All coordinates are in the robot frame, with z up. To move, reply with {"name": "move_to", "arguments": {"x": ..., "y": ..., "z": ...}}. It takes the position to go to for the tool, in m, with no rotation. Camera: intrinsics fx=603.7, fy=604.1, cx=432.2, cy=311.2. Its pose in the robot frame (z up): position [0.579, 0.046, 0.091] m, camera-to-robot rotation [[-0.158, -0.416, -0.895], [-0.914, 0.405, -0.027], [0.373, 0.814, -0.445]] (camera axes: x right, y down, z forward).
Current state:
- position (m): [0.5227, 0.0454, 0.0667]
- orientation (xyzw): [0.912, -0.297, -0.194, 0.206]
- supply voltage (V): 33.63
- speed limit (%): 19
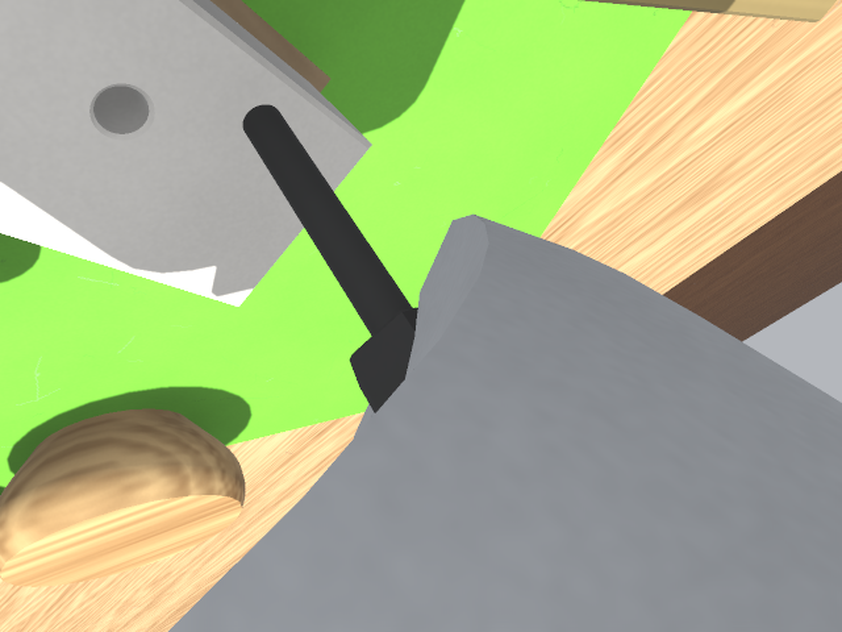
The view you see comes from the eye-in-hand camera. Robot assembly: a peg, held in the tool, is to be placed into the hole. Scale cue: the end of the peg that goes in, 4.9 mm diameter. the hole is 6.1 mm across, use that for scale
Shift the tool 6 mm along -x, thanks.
{"name": "move_to", "arguments": {"x": 0.5167, "y": 0.0454, "z": 0.0667}}
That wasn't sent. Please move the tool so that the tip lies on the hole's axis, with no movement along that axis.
{"name": "move_to", "arguments": {"x": 0.5286, "y": 0.0578, "z": 0.0692}}
